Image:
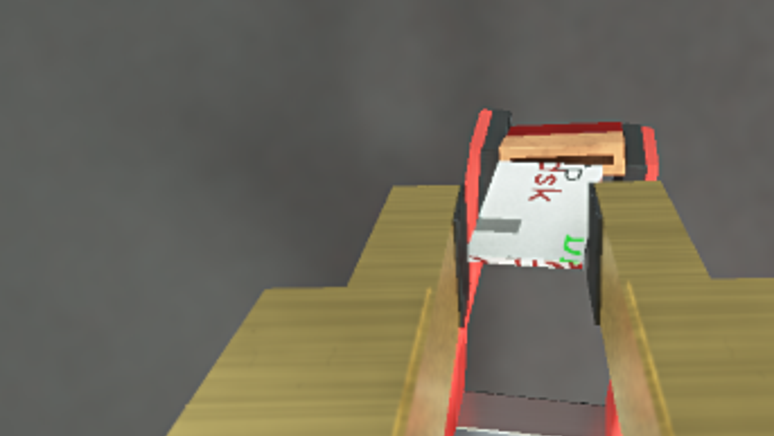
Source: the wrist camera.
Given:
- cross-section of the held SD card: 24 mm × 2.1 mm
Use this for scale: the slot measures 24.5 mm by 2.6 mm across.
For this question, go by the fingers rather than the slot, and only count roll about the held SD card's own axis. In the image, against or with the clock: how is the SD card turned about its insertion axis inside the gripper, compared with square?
against the clock

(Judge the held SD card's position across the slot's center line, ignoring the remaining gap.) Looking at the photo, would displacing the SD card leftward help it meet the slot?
No

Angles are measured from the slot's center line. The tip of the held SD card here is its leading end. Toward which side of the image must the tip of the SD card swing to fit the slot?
Left

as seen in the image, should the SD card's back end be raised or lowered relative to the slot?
it should be raised.
